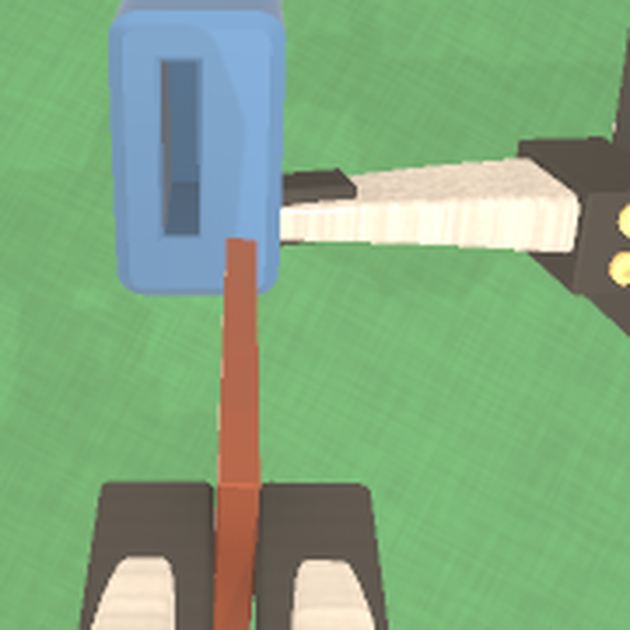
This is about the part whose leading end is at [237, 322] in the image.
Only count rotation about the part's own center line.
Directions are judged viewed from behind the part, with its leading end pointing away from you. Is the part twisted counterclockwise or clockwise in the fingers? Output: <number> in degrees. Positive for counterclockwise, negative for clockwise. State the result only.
-2
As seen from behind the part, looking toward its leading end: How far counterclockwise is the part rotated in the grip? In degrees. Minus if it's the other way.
-2
